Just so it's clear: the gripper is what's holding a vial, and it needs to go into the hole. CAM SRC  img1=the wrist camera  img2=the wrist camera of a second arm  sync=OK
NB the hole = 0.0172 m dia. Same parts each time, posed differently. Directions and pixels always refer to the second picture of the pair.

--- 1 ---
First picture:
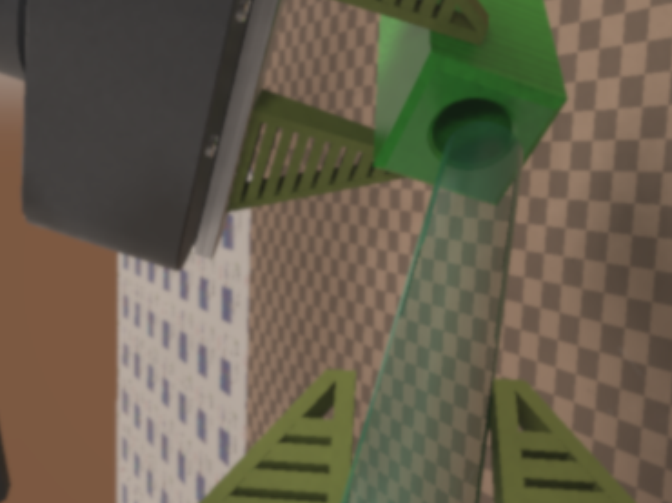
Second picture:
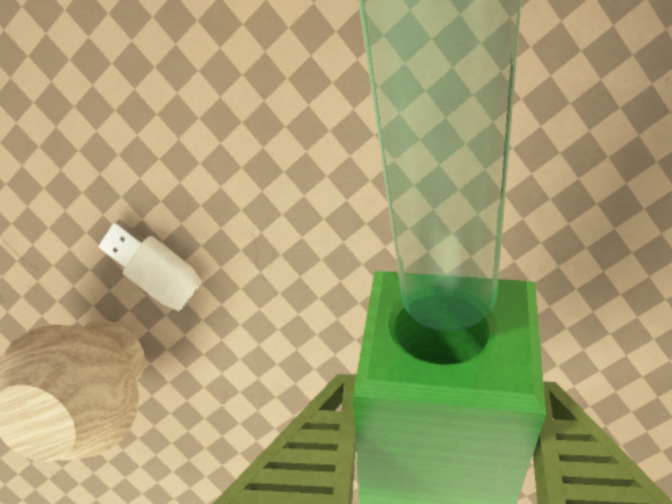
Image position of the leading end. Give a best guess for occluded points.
(448,293)
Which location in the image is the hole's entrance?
(441,323)
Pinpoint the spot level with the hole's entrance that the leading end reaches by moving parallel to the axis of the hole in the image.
(446,313)

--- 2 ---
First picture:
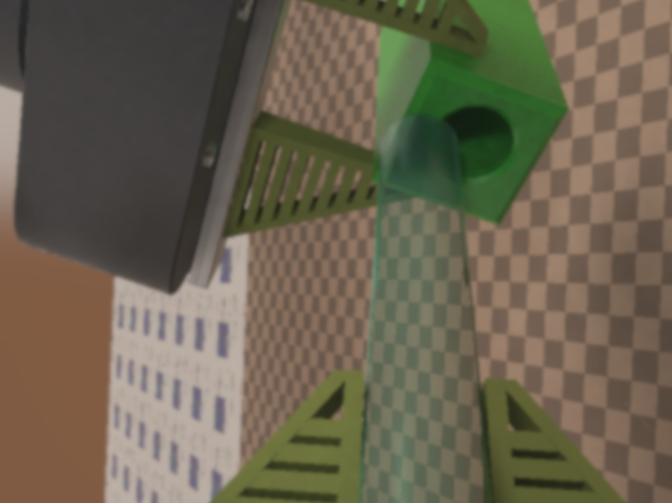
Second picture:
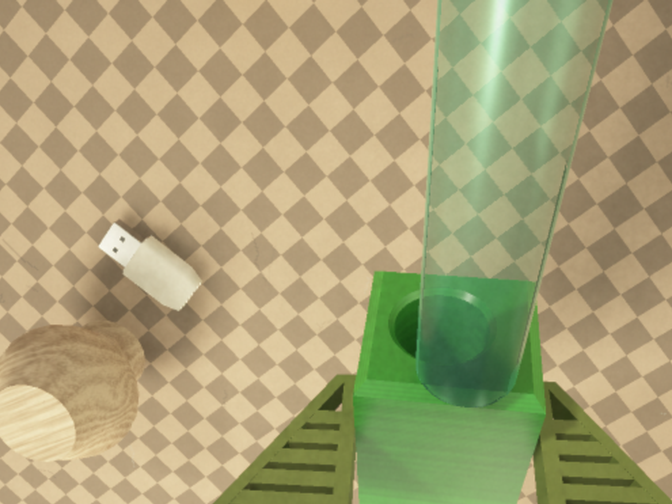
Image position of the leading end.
(465,369)
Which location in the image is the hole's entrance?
(441,323)
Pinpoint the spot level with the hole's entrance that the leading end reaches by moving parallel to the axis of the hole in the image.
(465,371)

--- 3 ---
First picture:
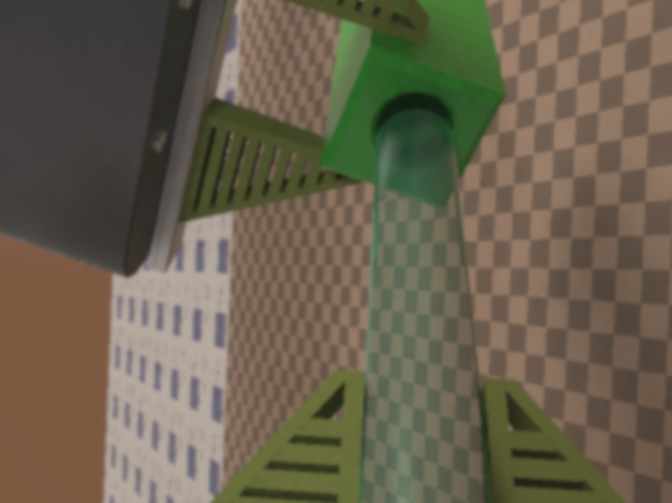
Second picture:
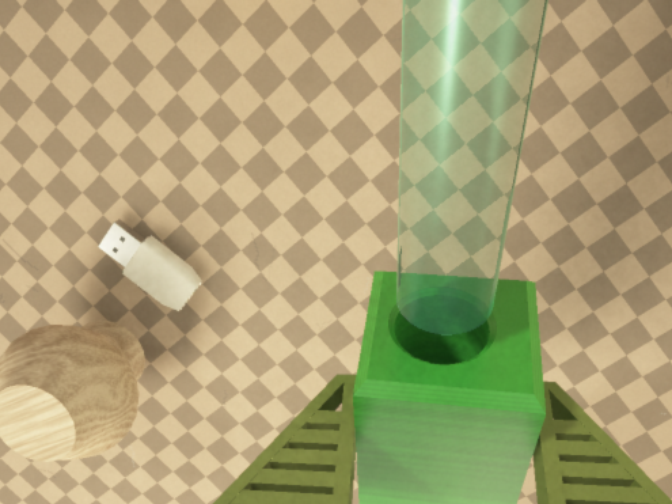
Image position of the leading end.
(444,302)
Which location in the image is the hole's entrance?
(441,323)
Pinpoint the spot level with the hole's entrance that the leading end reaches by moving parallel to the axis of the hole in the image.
(441,323)

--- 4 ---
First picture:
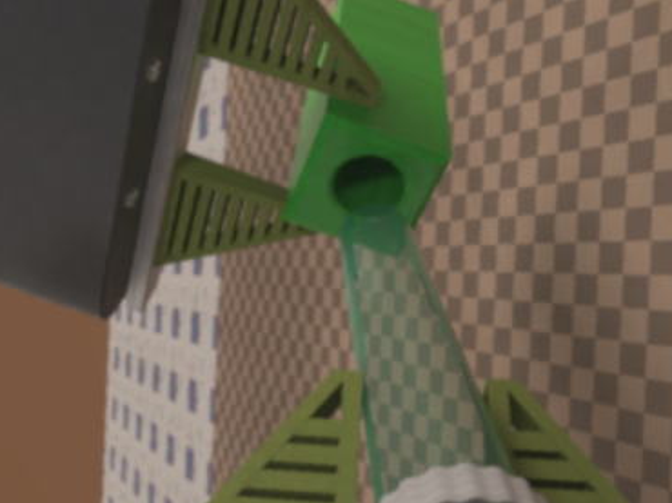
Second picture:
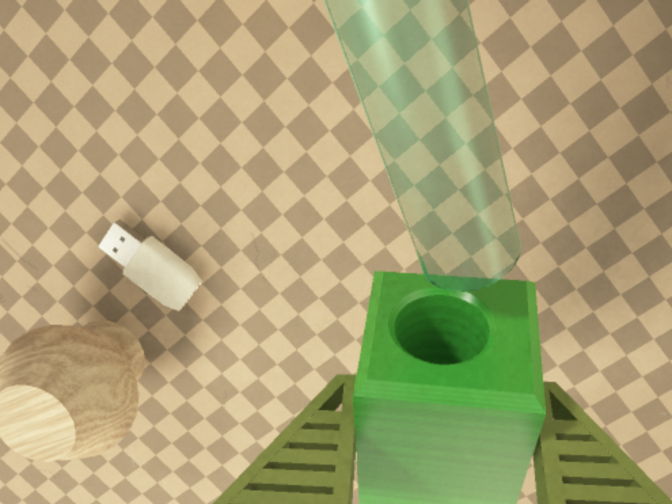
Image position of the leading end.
(471,260)
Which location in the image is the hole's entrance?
(441,323)
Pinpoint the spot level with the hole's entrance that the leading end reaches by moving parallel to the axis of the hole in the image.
(464,311)

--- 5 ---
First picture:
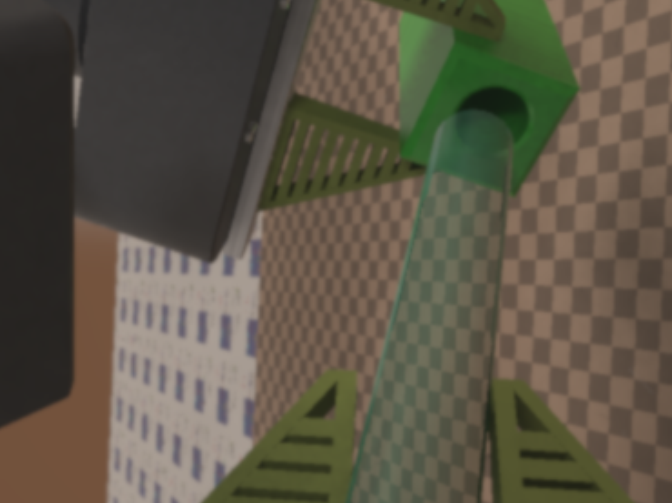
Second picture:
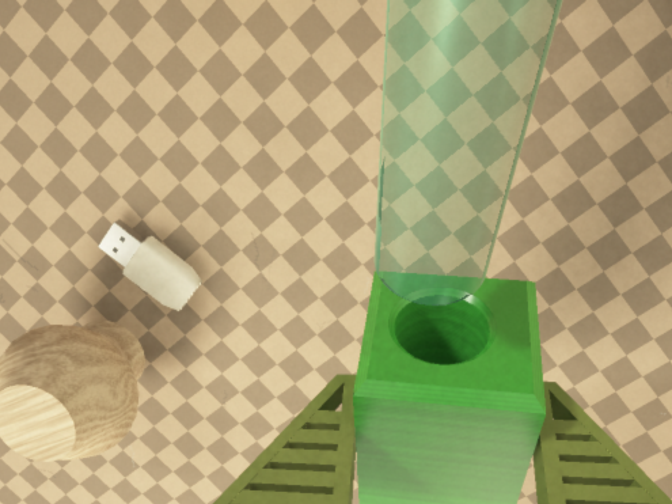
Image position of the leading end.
(429,264)
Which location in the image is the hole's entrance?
(441,323)
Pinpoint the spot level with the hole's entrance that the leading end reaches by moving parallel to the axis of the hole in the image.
(423,355)

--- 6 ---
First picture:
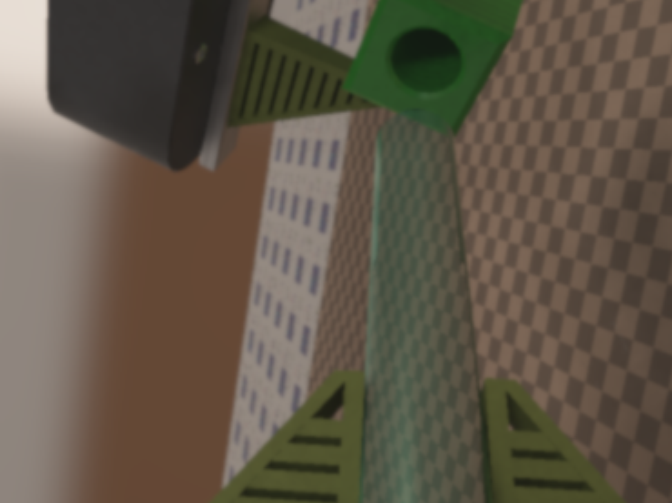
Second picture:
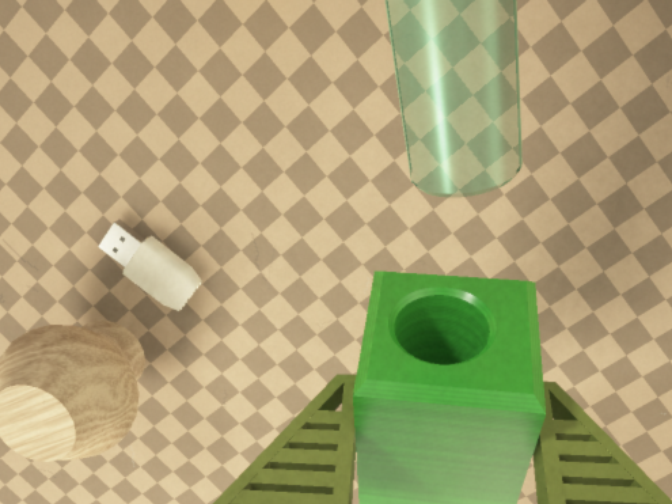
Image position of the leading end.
(465,175)
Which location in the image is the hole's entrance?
(441,323)
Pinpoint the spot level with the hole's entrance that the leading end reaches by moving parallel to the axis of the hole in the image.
(451,306)
